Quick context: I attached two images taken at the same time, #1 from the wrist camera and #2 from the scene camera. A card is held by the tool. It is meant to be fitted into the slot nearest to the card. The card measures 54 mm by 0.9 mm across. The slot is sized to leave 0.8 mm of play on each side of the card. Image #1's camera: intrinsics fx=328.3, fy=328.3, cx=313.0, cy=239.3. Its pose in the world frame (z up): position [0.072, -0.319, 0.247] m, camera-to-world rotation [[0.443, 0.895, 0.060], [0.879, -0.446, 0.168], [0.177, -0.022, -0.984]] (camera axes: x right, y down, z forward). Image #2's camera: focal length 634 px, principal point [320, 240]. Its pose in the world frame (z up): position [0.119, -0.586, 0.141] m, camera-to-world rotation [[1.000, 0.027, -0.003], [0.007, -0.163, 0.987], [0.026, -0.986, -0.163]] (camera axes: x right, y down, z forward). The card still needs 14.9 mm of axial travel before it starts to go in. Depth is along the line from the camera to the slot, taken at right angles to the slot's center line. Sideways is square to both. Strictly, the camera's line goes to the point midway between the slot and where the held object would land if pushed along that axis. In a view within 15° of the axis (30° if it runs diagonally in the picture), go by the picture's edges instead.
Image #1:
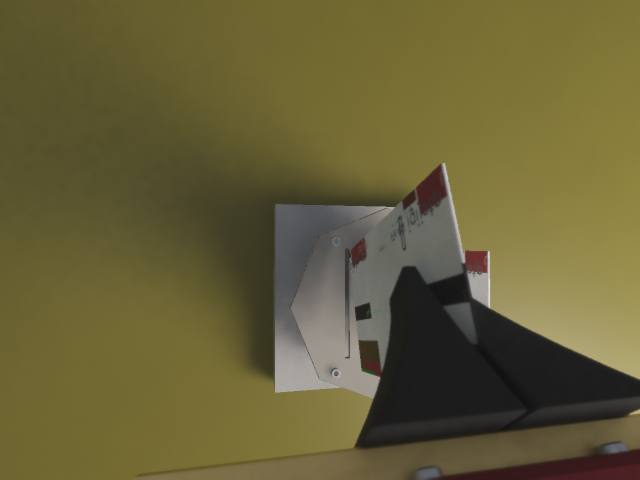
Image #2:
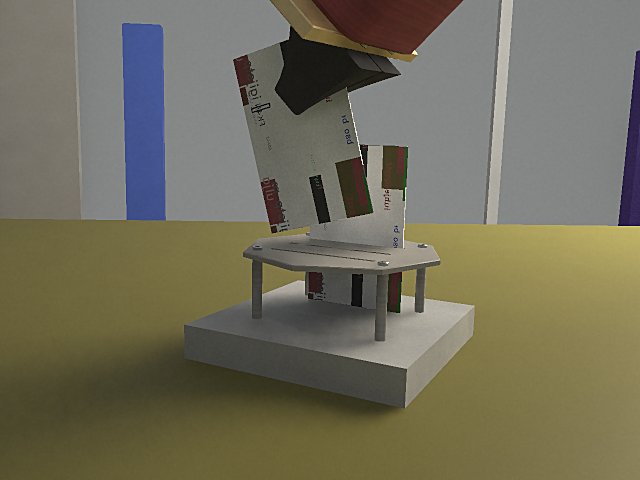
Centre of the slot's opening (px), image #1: [347, 303]
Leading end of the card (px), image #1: [355, 308]
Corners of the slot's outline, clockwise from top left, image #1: [344, 248], [349, 248], [349, 358], [345, 358]
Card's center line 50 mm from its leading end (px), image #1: [399, 295]
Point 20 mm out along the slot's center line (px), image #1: [359, 310]
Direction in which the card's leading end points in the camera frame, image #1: [-0.15, 0.28, 0.95]
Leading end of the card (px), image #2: [320, 223]
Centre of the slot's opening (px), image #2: [320, 254]
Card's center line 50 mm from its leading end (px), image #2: [297, 118]
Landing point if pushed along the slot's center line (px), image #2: [319, 254]
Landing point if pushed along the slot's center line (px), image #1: [346, 303]
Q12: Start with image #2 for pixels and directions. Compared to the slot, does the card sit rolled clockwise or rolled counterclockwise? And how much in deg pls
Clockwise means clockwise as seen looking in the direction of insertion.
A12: Counterclockwise, 2°
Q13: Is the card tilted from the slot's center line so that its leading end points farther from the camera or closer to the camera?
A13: Closer
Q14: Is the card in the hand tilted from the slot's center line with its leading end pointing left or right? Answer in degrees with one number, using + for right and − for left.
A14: +14
